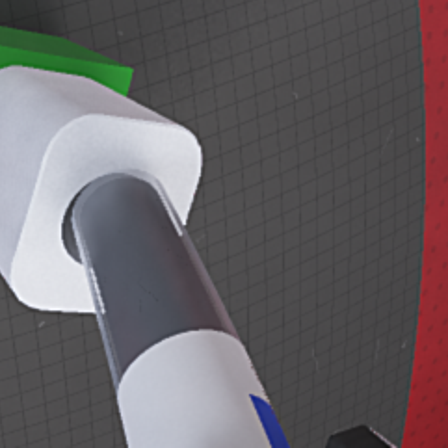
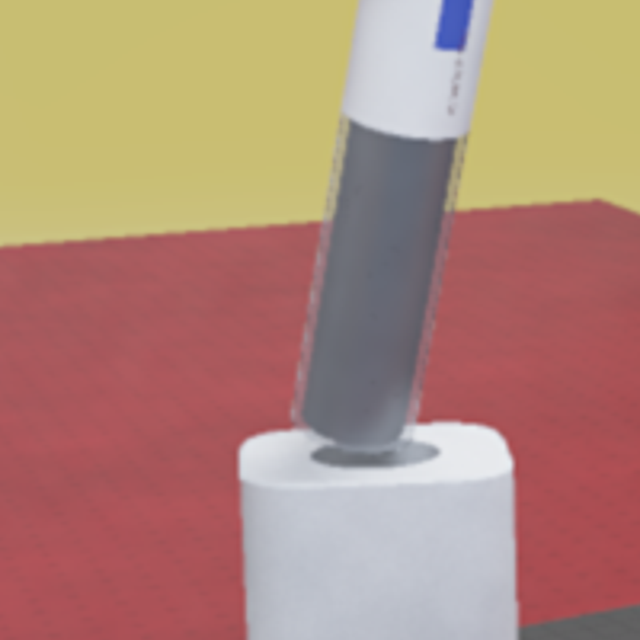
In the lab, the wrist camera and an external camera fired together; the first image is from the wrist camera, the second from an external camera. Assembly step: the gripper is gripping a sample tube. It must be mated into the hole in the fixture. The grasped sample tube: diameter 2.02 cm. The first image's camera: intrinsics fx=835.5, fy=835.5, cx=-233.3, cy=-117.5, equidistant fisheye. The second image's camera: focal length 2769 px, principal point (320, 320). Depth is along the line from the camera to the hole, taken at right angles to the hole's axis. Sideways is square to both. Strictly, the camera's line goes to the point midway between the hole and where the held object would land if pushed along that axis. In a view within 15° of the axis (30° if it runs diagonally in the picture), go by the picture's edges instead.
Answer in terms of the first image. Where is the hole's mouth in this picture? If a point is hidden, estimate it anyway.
(108, 221)

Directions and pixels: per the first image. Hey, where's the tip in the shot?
(119, 210)

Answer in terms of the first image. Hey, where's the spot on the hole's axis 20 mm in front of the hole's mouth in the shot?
(150, 258)

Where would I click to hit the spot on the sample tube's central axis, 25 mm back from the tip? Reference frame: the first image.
(145, 278)

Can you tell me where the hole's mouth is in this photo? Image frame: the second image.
(375, 453)

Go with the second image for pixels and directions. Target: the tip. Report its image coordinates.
(351, 431)

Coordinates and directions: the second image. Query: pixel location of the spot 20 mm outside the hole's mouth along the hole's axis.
(371, 333)

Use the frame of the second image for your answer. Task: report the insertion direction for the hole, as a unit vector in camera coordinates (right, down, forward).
[0.04, 0.98, 0.19]

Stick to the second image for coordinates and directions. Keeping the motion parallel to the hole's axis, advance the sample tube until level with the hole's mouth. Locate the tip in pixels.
(352, 455)

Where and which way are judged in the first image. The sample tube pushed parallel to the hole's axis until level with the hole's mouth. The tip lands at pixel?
(111, 203)

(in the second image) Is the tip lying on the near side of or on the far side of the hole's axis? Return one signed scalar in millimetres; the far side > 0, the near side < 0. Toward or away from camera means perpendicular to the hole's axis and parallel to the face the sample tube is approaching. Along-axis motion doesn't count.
-0.7

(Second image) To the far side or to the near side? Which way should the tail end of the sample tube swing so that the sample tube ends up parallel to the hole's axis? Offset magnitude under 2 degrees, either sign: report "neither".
far side

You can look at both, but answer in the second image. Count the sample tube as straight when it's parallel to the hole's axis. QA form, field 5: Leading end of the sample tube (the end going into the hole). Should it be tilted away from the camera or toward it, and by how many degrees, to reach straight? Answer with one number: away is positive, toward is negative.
-10.1°

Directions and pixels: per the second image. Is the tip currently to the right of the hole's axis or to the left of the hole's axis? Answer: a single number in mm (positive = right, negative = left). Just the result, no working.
-3.9

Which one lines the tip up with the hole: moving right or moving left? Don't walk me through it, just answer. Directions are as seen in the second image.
right
